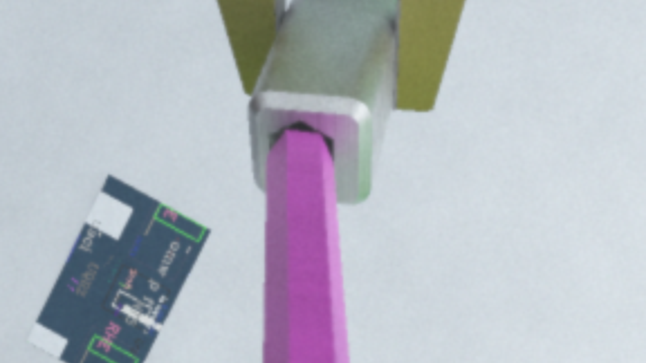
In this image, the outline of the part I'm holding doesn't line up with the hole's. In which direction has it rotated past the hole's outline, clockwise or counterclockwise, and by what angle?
Counterclockwise, 21.7°.

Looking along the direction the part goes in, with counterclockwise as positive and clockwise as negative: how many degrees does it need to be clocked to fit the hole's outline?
-21.7°

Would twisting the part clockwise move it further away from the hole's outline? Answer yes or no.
No

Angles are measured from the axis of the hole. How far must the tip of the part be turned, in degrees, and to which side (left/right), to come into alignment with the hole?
9.5 degrees, right

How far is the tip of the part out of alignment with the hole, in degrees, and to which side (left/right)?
9.5 degrees, left

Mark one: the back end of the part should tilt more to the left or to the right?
left

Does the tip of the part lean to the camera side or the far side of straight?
It leans to the far side, by 12.0°.
